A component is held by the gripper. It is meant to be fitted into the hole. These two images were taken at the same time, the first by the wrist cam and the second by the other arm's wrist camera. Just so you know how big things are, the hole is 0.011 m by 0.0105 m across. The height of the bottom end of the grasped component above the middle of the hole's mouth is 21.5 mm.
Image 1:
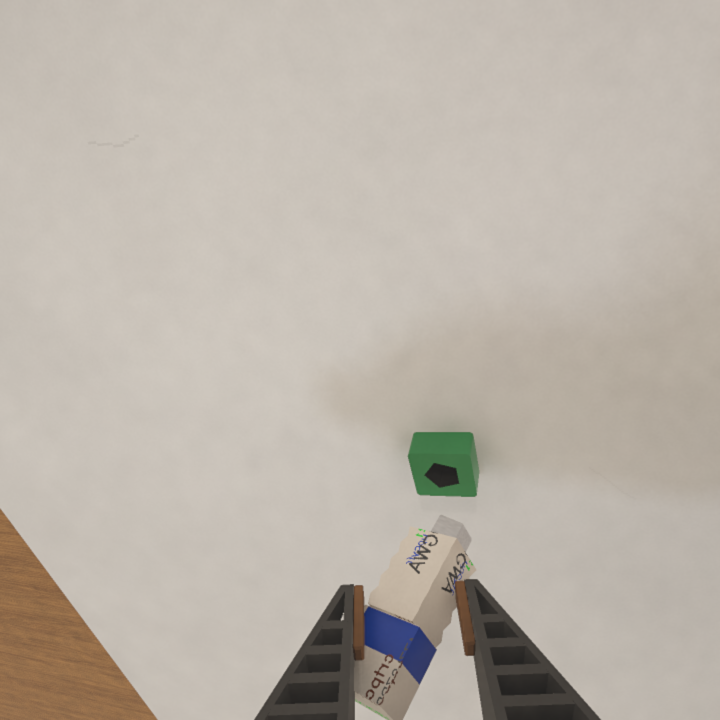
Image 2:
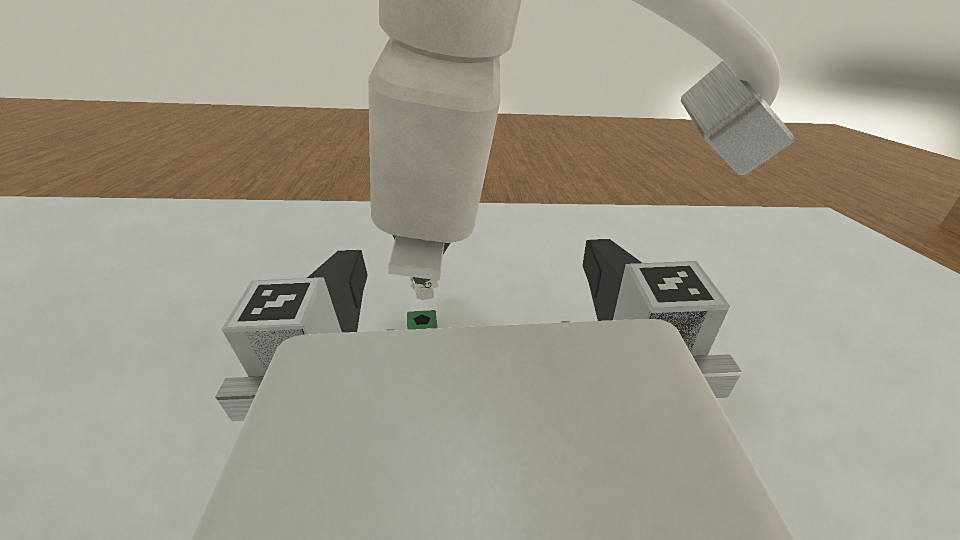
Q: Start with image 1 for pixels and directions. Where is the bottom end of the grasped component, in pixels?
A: x=453, y=527

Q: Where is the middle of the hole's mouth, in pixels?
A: x=442, y=475

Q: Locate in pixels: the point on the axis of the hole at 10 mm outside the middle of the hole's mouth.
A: x=438, y=501

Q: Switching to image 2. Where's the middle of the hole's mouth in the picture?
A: x=421, y=319

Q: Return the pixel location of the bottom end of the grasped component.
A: x=426, y=297

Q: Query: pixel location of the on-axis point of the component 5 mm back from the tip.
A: x=425, y=289

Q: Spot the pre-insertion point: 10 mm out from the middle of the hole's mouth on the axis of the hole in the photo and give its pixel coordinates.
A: x=421, y=307

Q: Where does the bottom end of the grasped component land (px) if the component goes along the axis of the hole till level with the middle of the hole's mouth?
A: x=427, y=325

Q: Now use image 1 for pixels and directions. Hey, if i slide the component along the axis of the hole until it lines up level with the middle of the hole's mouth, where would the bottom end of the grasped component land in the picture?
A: x=462, y=469

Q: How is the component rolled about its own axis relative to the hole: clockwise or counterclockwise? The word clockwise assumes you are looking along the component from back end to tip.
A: counterclockwise

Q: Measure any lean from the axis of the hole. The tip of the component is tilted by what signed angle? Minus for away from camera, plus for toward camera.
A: +11.9°

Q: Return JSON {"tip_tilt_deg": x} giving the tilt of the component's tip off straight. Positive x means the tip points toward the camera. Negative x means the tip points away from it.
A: {"tip_tilt_deg": 11.9}

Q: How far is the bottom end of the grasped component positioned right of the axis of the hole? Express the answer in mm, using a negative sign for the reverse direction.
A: 5

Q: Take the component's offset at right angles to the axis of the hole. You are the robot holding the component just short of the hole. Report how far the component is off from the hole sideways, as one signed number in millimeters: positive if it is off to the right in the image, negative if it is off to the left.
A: +5 mm

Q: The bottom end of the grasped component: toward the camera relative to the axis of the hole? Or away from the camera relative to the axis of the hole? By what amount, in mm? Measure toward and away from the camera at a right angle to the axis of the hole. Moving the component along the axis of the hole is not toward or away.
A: toward, 4 mm

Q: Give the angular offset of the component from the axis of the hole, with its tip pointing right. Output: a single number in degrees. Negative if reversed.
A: 18.0

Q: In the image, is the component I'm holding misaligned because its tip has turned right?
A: Yes

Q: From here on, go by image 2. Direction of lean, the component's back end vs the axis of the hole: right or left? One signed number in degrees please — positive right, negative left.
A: -7.0
